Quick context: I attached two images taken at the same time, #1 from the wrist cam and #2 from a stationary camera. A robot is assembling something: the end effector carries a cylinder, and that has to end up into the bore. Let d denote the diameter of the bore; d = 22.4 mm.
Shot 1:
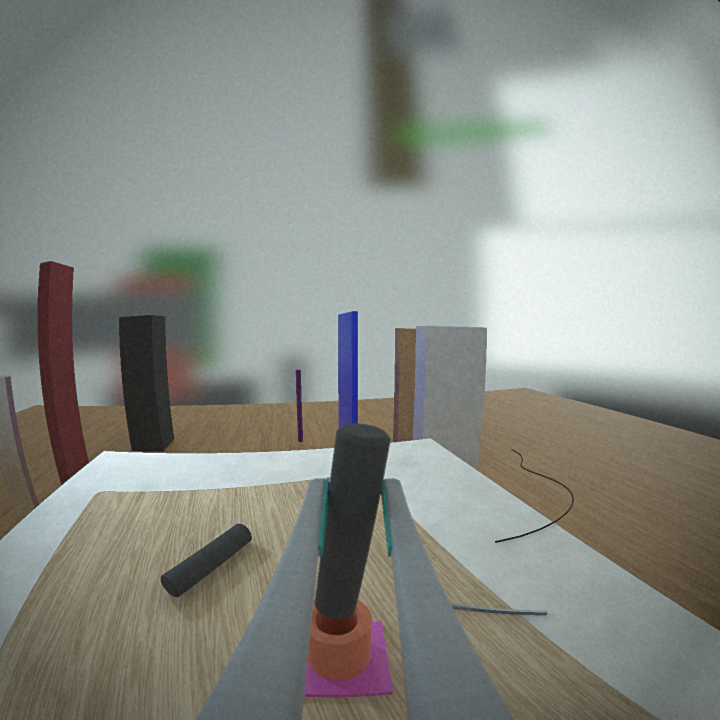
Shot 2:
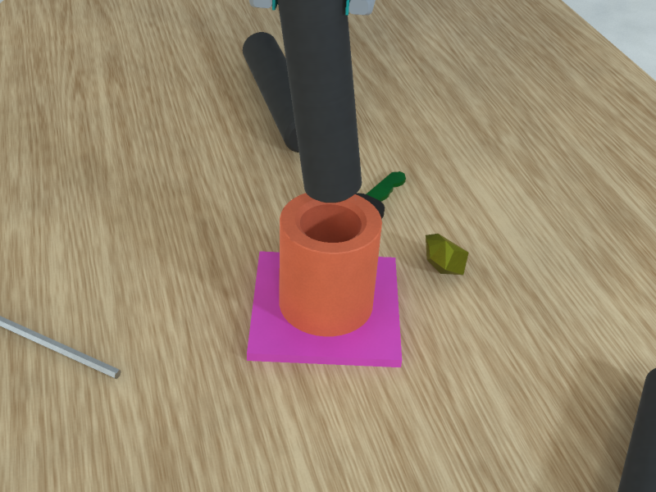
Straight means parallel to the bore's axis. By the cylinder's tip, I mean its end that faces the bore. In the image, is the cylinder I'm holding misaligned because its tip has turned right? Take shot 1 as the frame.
No

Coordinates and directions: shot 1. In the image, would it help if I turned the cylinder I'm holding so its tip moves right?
Yes

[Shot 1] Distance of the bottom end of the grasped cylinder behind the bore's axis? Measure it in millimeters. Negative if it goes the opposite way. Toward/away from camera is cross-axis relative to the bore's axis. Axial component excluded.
-2

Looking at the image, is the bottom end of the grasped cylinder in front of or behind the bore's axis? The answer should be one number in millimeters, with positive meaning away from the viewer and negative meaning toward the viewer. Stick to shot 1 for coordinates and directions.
-2

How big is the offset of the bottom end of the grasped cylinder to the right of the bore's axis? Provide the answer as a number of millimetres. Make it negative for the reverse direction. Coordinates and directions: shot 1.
0
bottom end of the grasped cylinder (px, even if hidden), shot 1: [335, 606]
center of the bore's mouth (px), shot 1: [336, 617]
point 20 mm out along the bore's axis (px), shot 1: [335, 593]
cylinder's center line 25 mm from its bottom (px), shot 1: [340, 573]
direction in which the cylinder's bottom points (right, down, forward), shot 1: [-0.14, 0.98, 0.11]
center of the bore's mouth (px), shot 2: [331, 219]
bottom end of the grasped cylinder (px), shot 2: [333, 188]
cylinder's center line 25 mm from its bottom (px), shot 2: [326, 128]
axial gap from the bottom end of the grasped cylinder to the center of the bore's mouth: 12 mm
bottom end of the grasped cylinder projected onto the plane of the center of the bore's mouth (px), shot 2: [331, 215]
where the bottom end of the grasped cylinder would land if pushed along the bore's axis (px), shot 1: [335, 620]

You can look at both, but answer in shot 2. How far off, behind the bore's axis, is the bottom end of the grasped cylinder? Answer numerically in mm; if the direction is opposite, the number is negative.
2

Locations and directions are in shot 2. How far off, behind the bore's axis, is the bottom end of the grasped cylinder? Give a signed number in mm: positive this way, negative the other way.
2
